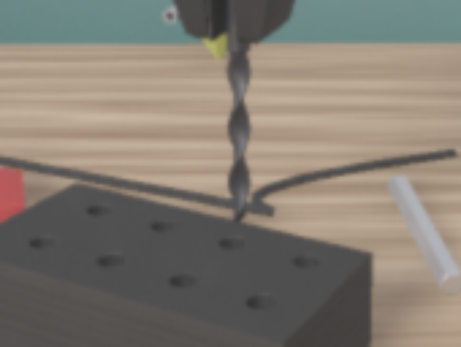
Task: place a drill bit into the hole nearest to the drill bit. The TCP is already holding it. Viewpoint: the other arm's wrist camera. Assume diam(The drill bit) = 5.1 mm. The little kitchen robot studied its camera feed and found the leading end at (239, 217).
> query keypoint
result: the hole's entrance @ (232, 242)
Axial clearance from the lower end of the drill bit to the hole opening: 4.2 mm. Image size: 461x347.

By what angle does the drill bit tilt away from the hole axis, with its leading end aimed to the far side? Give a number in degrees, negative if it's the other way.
-2
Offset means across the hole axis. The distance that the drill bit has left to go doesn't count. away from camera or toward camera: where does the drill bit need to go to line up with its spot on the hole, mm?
toward camera, 3.8 mm
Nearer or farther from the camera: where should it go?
nearer
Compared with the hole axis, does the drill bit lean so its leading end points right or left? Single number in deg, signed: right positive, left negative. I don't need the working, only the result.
-1
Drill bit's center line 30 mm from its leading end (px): (238, 89)
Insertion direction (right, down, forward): [-0.02, 0.94, 0.33]
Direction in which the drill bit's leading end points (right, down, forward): [-0.04, 0.95, 0.30]
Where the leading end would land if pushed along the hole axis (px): (239, 234)
